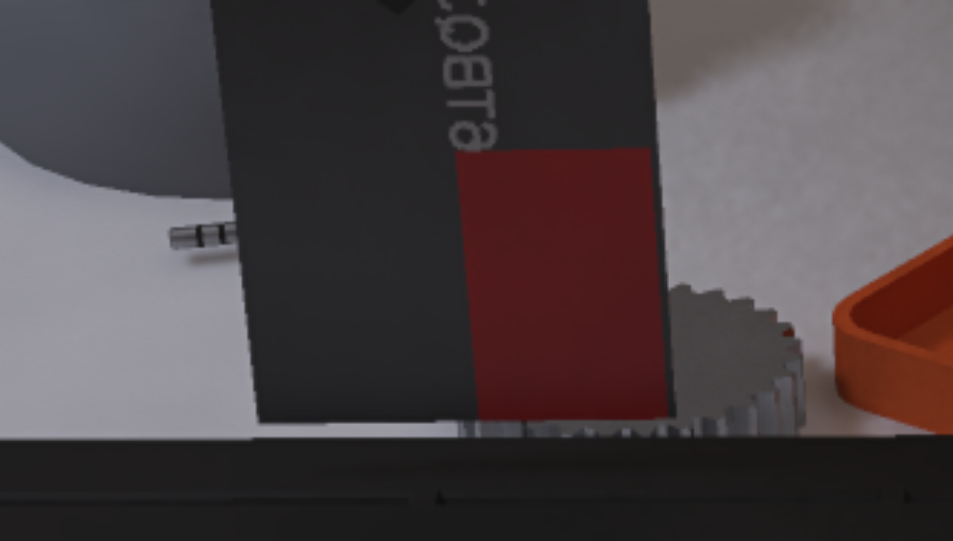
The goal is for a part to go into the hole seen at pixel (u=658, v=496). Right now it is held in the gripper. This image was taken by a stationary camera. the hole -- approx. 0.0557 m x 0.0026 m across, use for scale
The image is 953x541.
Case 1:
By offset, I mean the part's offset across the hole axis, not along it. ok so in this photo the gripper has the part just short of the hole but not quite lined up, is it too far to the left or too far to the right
too far to the left
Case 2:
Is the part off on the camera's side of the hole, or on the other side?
the other side
